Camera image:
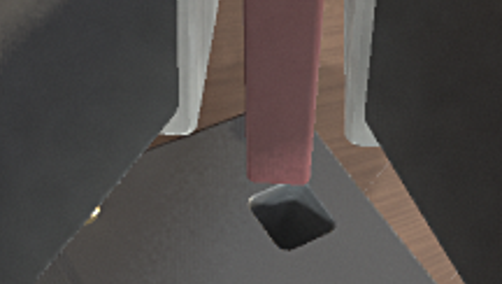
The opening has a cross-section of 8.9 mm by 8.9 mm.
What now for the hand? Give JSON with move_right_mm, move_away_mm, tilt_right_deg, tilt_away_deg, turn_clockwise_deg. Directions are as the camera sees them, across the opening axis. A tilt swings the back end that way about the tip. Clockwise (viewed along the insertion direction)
{"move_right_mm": 4.0, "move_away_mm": -1.7, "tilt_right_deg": 8, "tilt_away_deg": 11, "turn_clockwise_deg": -36}
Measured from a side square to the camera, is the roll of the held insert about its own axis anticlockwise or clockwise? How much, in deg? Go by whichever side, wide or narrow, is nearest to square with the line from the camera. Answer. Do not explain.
2 deg clockwise
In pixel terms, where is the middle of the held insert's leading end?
[279, 156]
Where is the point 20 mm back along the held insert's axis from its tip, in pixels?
[282, 71]
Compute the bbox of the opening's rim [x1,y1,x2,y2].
[245, 176, 338, 252]
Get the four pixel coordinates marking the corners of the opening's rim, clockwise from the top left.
[245, 200], [300, 176], [338, 226], [282, 252]
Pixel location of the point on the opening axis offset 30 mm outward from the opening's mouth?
[347, 68]
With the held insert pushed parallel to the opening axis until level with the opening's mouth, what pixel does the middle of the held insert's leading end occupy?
[266, 193]
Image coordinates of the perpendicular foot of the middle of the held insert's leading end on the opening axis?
[306, 177]
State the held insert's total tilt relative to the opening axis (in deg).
13
